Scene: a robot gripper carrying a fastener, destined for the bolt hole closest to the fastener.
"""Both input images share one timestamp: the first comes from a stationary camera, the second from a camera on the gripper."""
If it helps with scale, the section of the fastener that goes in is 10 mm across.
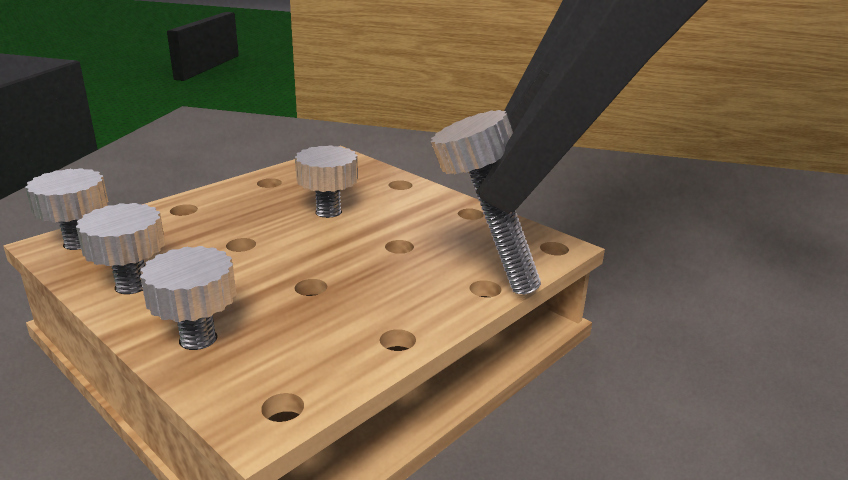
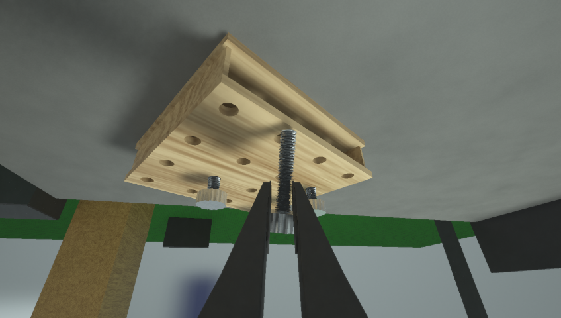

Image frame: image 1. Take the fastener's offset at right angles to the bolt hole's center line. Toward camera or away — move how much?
2 mm away from the camera.
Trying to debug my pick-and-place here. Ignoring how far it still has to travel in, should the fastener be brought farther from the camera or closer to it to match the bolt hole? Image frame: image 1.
Farther
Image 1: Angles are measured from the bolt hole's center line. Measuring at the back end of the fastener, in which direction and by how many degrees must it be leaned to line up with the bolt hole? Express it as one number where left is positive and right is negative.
-23°
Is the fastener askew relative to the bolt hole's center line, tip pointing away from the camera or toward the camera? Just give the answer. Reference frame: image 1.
Toward
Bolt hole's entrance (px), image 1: [485, 288]
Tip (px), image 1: [527, 287]
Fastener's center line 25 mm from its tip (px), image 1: [502, 220]
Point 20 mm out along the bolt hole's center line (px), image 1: [489, 235]
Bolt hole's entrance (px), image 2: [281, 139]
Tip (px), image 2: [288, 131]
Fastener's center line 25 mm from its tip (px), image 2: [285, 173]
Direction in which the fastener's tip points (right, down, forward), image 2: [0.08, -0.99, 0.12]
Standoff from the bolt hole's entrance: 3 mm
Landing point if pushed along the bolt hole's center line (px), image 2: [288, 126]
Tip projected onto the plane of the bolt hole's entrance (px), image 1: [526, 295]
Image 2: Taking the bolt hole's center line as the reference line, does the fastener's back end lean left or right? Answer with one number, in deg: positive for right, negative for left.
-7
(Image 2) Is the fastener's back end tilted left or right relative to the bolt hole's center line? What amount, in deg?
7° left
